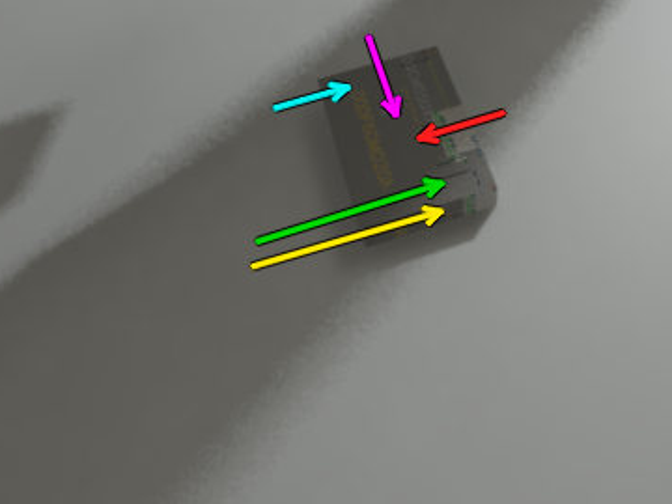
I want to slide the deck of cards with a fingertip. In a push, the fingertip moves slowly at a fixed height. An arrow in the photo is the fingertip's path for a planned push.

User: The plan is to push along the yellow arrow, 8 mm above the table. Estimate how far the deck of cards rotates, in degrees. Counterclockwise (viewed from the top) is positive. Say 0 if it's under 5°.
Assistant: 37
